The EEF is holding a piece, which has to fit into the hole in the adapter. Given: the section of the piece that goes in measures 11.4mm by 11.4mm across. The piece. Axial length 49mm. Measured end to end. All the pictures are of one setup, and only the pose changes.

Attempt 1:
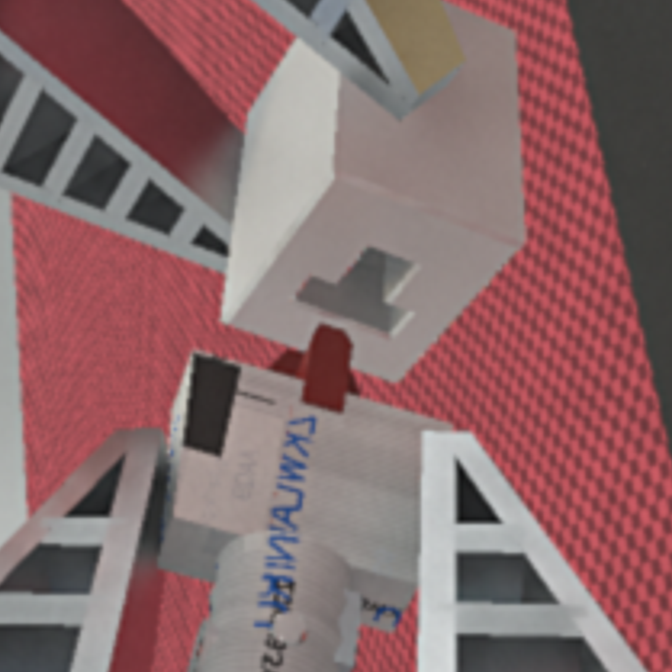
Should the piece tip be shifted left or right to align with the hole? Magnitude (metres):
0.005 m right
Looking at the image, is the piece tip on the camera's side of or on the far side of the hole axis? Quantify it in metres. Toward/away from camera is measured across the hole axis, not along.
0.002 m to the camera's side
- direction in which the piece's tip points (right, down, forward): [0.12, -0.62, 0.78]
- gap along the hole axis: 0.011 m

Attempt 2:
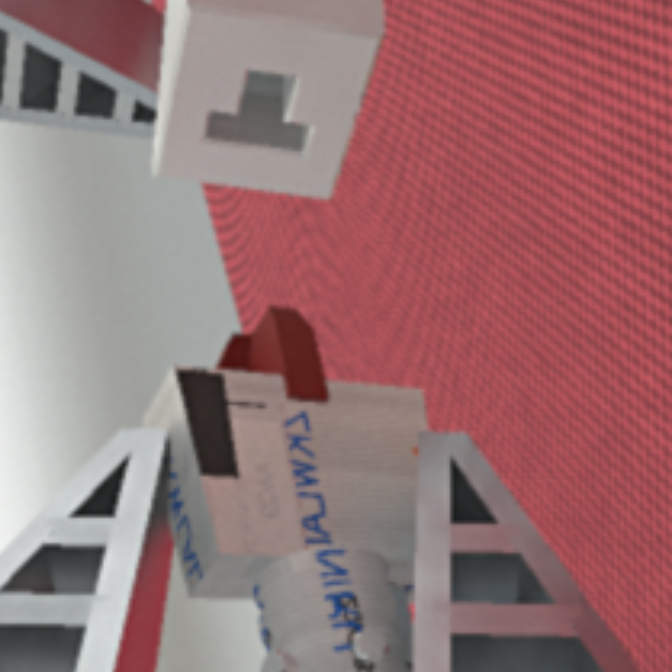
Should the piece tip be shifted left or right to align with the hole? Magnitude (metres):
0.001 m left
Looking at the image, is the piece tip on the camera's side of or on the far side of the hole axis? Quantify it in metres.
0.002 m to the camera's side
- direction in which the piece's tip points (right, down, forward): [-0.18, -0.73, 0.66]
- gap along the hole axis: 0.036 m

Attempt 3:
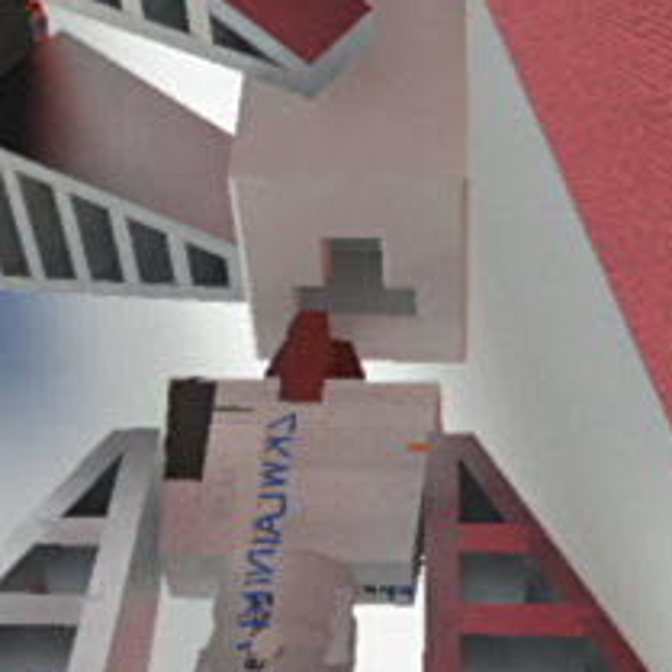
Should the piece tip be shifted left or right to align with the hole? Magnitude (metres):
0.004 m right
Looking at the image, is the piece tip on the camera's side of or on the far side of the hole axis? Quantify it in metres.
0.007 m to the far side
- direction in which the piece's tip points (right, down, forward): [0.09, -0.71, 0.70]
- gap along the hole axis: 0.002 m

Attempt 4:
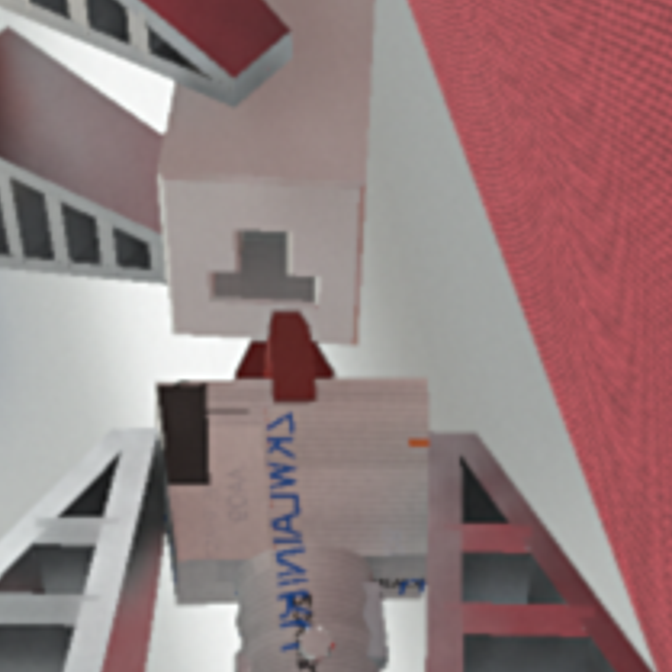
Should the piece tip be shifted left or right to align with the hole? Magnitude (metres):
0.003 m left
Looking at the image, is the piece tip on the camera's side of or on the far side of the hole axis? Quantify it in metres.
0.010 m to the camera's side
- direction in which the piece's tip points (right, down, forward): [-0.08, -0.70, 0.71]
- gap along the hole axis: 0.018 m

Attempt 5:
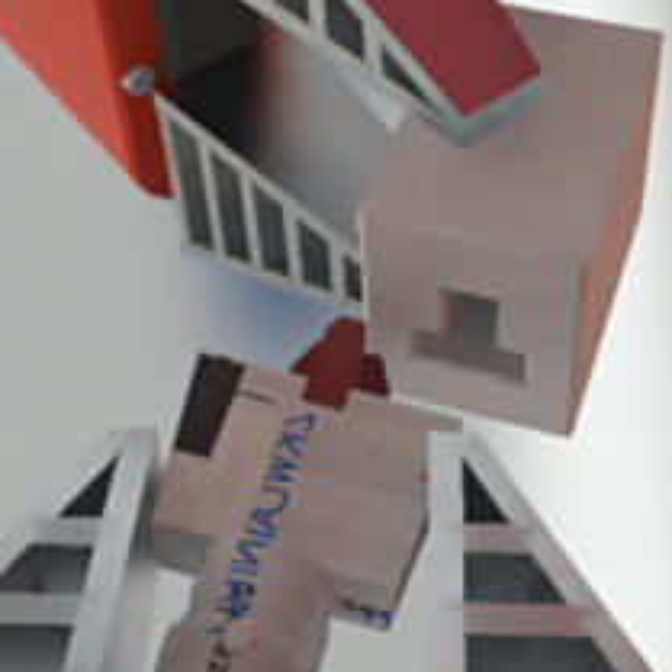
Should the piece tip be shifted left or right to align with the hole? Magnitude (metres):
0.012 m right
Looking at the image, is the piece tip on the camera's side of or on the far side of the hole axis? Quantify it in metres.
0.005 m to the far side
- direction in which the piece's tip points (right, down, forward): [0.27, -0.66, 0.70]
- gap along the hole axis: 0.003 m

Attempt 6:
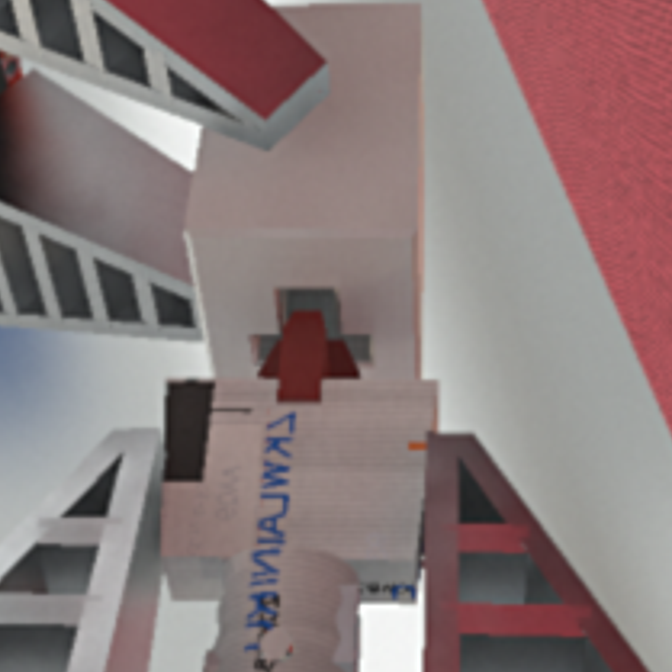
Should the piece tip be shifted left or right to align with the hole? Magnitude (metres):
0.000 m
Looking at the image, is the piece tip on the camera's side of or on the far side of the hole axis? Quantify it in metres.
0.000 m
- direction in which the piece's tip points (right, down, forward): [0.06, -0.71, 0.71]
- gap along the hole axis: 0.000 m
